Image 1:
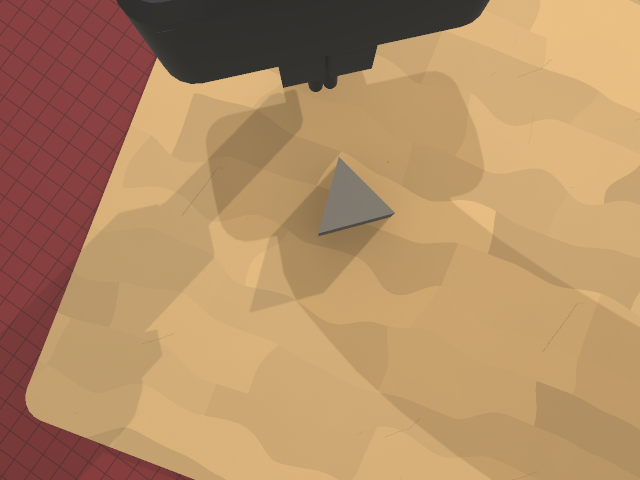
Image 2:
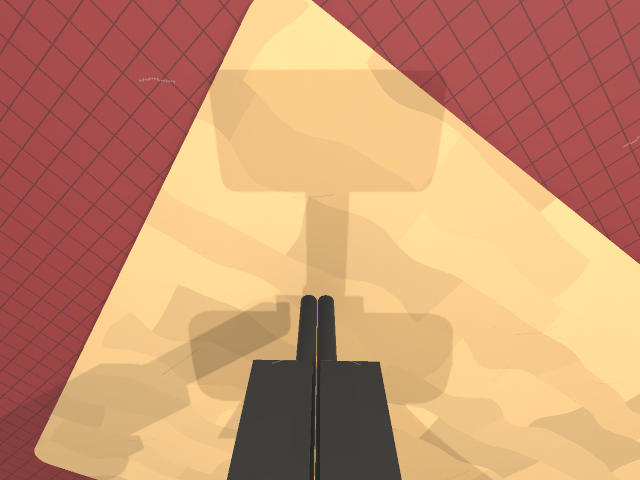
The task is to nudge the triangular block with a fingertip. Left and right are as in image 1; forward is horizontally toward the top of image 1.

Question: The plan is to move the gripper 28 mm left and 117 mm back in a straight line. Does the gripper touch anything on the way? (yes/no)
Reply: no
